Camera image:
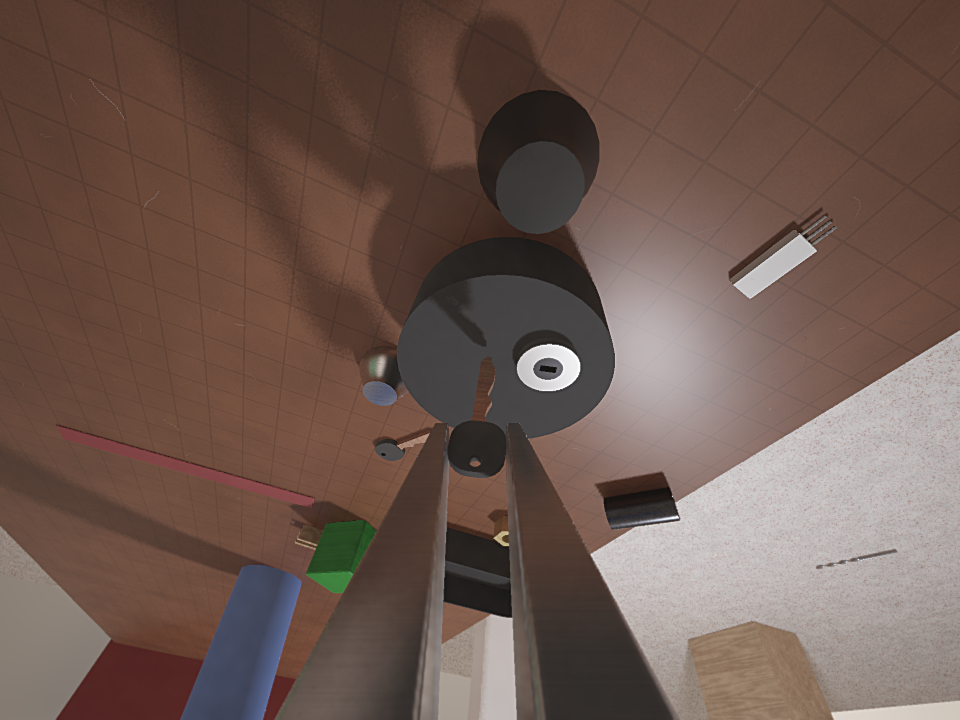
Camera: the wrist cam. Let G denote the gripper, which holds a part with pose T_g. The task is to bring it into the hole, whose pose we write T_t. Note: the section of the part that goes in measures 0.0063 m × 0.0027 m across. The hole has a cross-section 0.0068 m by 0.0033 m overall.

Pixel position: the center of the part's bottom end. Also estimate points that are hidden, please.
[489, 359]
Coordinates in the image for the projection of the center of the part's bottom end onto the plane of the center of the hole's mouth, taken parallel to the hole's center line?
[489, 358]
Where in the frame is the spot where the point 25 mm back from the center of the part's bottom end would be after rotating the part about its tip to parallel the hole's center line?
[484, 403]
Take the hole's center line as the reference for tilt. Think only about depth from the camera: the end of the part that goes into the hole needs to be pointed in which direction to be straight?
Away from the camera
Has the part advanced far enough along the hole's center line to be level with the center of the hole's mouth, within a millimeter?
yes
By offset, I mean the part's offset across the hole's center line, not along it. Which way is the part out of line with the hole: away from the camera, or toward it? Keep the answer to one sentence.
It is out of line toward the camera.
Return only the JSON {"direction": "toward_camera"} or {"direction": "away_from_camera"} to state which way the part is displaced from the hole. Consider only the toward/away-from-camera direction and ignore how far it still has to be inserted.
{"direction": "toward_camera"}
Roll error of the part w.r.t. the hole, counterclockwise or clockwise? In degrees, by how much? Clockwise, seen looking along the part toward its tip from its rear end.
5° counterclockwise
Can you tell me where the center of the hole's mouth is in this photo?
[548, 369]
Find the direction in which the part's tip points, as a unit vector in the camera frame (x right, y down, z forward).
[0.12, -0.73, 0.68]
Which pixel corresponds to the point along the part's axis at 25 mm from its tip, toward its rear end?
[482, 408]
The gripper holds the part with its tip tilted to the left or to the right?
The tip is tilted to the right.
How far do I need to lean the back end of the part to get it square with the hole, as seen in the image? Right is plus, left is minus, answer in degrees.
2°
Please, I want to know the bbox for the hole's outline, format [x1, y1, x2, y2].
[539, 365, 557, 373]
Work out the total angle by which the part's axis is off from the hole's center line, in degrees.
7
